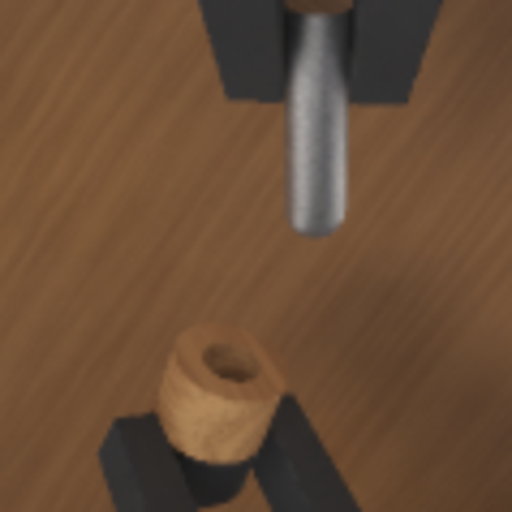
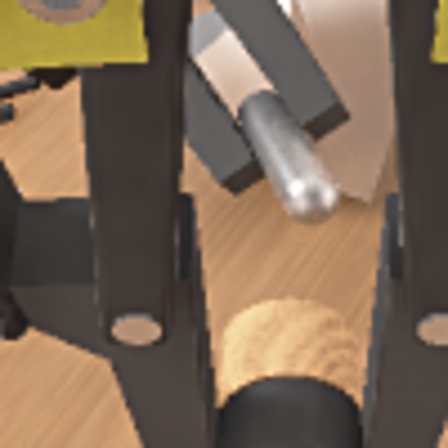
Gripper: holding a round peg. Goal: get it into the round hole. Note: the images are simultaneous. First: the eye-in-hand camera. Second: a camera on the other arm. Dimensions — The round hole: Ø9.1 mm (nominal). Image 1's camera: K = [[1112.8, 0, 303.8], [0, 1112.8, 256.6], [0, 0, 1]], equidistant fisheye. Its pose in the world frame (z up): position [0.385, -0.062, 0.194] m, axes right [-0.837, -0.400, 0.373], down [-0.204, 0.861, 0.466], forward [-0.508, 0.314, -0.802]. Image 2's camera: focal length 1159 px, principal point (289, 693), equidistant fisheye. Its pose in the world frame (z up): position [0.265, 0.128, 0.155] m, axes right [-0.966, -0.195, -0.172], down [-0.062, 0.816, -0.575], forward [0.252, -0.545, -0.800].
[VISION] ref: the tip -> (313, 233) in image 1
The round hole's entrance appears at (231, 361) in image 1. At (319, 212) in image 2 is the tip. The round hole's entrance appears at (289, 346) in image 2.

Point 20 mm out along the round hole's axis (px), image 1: (269, 257)
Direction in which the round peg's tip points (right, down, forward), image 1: [-0.02, 0.83, 0.55]
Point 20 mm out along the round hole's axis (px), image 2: (289, 247)
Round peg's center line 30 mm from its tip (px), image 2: (268, 123)
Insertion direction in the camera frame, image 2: [0.00, 0.90, -0.44]
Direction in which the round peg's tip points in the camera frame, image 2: [0.26, 0.79, -0.55]
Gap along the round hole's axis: 25.6 mm
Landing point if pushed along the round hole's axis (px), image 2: (322, 335)
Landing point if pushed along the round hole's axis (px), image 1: (261, 368)
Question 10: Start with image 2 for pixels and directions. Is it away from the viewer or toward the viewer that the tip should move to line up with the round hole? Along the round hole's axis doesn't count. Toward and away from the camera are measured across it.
Away
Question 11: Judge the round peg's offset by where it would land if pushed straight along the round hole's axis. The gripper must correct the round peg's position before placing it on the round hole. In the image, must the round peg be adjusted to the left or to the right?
To the left
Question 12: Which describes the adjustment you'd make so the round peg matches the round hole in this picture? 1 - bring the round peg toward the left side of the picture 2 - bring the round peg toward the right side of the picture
1
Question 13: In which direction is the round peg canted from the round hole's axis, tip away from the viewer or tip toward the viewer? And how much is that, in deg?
Toward, 8 degrees
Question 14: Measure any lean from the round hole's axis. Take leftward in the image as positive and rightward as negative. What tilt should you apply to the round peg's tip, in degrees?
15°
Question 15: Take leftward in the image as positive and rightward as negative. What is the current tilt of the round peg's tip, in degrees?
-15°
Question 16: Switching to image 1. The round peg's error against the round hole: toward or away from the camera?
Away
